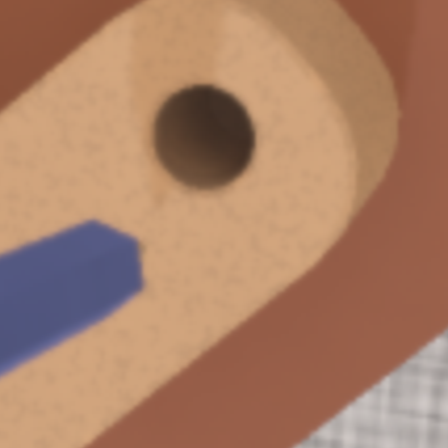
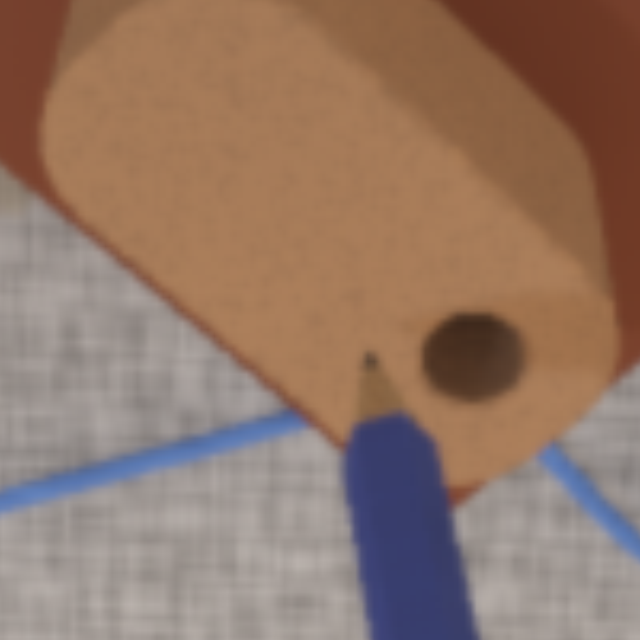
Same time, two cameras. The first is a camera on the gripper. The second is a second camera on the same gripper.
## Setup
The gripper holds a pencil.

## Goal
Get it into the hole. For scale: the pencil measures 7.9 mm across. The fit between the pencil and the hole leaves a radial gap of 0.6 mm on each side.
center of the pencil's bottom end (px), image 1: x=141, y=248
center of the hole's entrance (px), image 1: x=202, y=138
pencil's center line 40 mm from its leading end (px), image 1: x=32, y=299
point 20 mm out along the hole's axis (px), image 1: x=158, y=174
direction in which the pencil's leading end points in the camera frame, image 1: [0.28, 0.09, 0.95]
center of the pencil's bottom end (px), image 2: x=369, y=355
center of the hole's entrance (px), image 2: x=473, y=360
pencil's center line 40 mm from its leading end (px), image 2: x=418, y=609
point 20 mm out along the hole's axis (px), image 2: x=481, y=476
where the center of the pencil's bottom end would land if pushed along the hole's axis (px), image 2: x=369, y=324
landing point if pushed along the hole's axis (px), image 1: x=154, y=236
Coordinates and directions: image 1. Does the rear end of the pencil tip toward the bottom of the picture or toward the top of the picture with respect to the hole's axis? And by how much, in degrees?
up, 5°
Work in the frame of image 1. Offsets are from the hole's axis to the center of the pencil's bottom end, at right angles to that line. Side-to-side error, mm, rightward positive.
-4.3 mm
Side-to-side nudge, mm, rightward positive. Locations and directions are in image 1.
4.3 mm
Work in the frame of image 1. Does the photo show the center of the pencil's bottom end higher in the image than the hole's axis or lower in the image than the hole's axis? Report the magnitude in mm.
lower, 8.8 mm
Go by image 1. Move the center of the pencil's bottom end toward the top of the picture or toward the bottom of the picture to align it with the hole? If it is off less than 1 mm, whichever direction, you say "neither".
up
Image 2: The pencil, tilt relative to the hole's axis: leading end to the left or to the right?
left
